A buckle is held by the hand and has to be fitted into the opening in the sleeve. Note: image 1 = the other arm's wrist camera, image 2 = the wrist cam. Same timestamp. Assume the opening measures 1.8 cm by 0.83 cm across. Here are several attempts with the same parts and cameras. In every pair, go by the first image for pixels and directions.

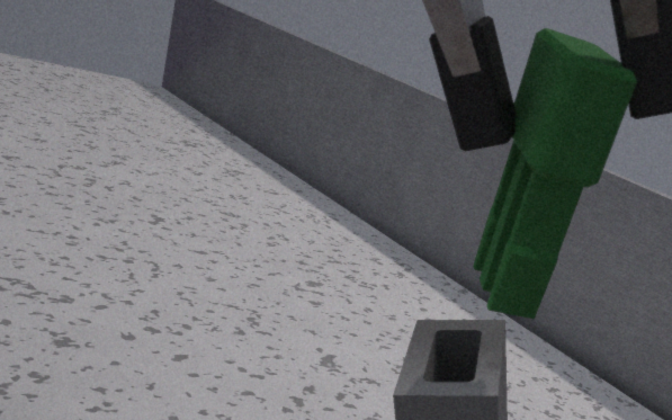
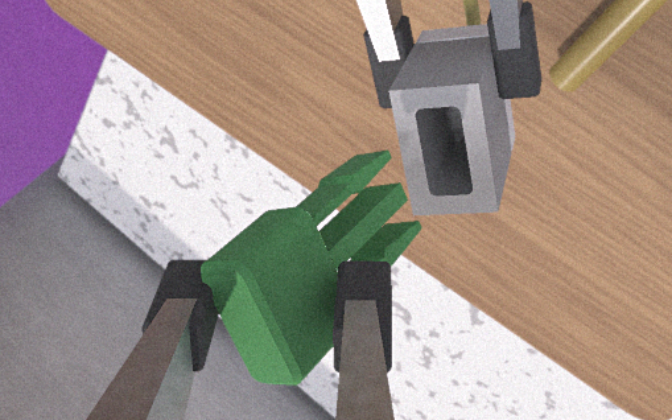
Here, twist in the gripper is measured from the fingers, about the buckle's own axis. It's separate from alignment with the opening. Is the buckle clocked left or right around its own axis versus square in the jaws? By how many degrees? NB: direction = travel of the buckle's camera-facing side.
27° right
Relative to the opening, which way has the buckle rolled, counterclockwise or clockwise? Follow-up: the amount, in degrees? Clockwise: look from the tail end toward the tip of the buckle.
14° counterclockwise
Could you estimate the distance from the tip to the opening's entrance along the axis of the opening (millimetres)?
11.1

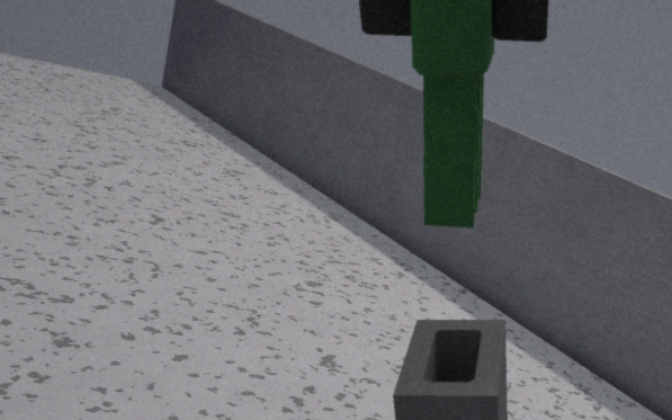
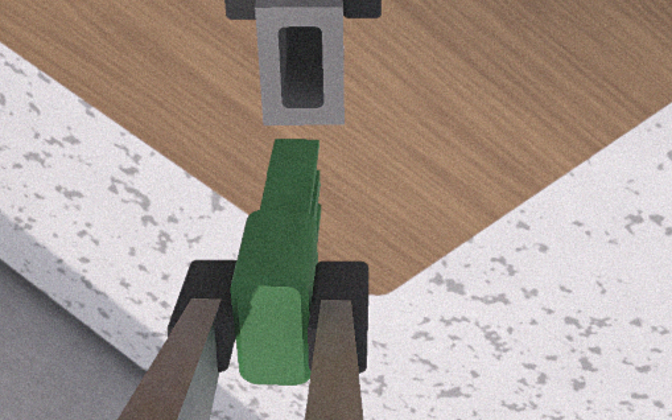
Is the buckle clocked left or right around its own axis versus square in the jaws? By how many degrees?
0°
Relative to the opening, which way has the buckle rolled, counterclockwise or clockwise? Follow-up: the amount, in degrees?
0°
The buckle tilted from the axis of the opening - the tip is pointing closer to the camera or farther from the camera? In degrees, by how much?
1° farther
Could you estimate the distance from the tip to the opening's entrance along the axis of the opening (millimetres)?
22.3

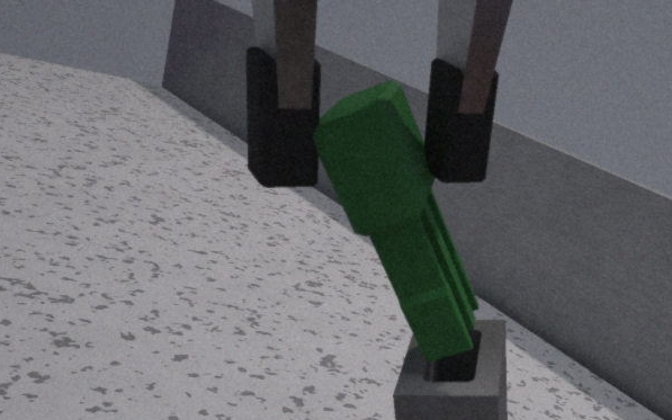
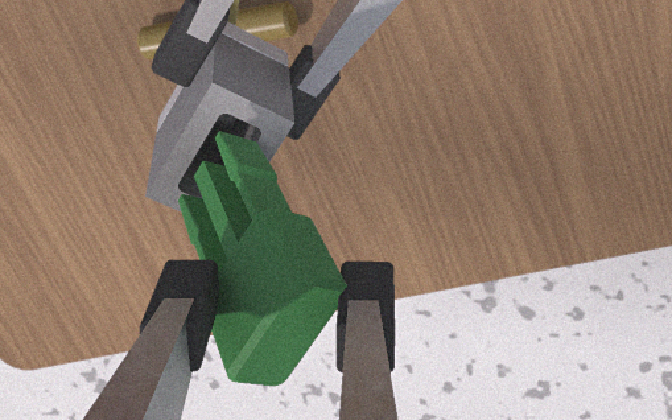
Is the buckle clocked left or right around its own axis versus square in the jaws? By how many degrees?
34° left
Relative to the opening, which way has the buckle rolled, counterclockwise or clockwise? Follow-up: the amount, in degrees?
0°
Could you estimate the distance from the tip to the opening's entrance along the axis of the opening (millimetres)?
4.2

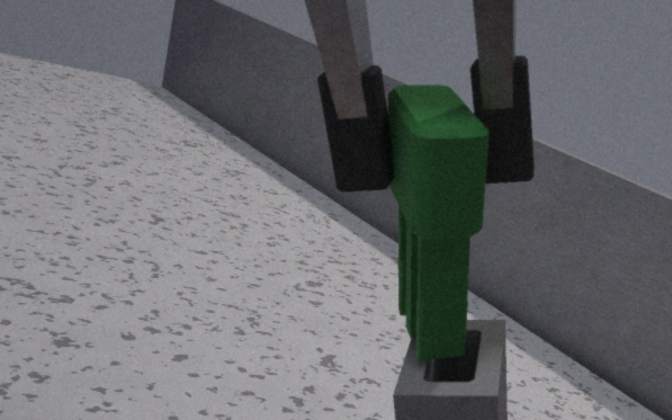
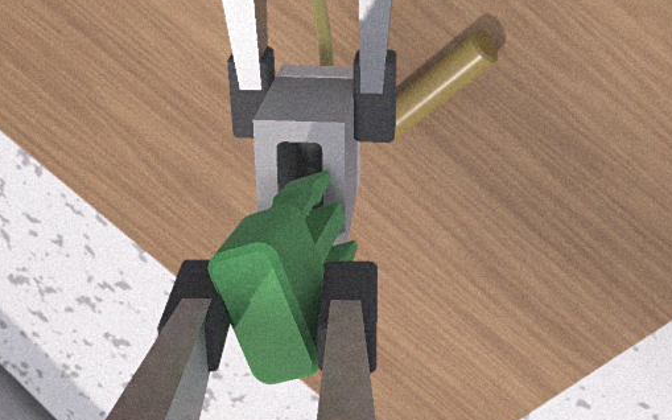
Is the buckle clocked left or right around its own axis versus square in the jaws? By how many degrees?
21° right
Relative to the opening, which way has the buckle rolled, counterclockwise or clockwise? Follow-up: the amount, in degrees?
21° counterclockwise
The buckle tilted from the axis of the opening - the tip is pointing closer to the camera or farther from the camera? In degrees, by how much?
6° farther
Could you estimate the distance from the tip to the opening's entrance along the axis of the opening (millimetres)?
1.8

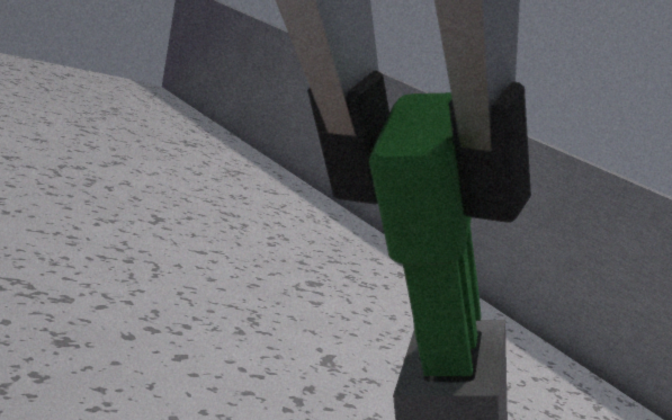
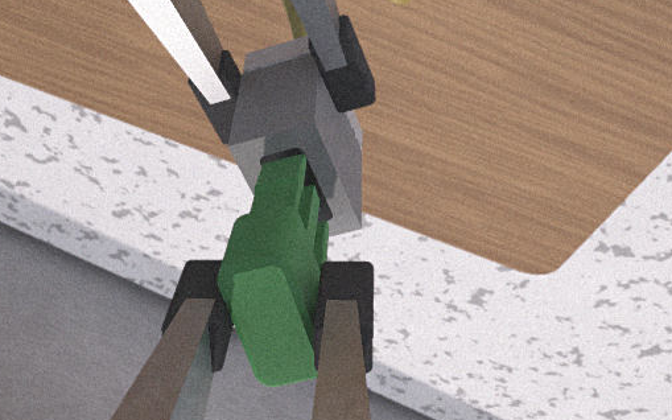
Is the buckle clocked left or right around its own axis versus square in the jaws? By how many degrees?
16° right
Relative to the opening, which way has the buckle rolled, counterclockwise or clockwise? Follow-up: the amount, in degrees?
2° clockwise
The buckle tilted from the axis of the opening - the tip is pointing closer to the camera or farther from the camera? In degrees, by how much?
12° farther
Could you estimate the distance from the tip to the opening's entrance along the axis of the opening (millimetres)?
1.9

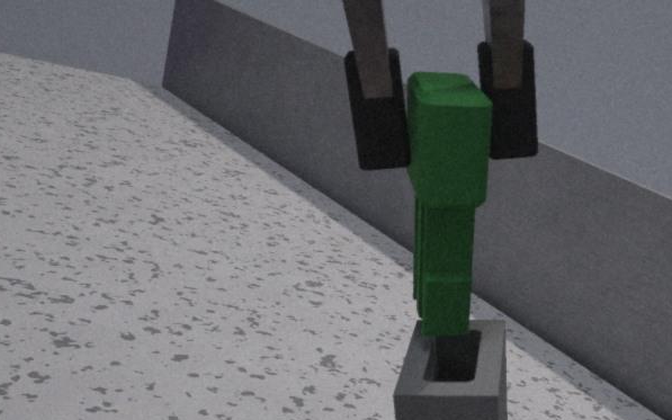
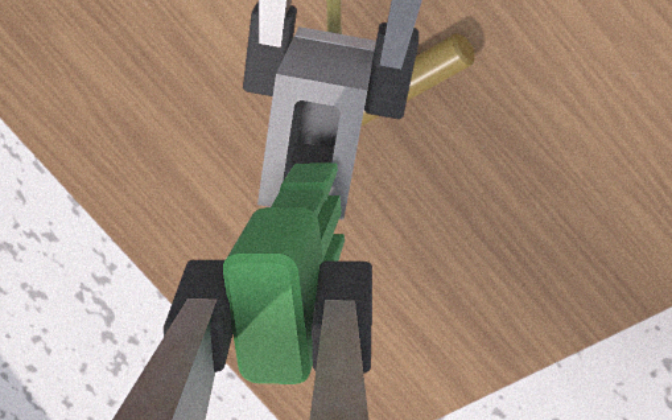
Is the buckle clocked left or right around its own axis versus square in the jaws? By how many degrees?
5° right
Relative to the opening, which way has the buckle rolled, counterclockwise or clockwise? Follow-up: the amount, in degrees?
15° counterclockwise
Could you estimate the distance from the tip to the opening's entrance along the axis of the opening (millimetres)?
3.1
